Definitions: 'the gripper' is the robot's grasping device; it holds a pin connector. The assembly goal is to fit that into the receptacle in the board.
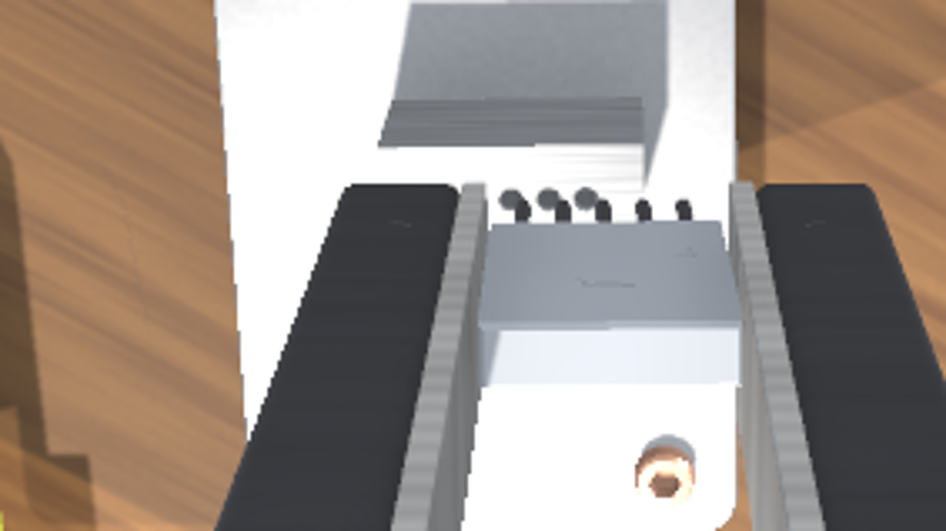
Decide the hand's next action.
Tilt the pin connector's back end 7 degrees farther from the camera, pivoting on its tip. Move the pin connector 0.6 cm left and 0.4 cm farther from the camera. Then slide it straight in.
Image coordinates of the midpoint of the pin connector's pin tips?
[603, 206]
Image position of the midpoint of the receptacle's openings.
[511, 200]
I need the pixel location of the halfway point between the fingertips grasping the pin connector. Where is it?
[607, 261]
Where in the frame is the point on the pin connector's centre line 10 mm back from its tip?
[606, 275]
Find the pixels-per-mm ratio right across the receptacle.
14.7
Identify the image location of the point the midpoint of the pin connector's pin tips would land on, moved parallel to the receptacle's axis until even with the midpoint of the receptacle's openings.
[604, 157]
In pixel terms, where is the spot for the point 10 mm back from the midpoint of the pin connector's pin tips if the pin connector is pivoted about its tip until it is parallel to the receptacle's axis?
[601, 294]
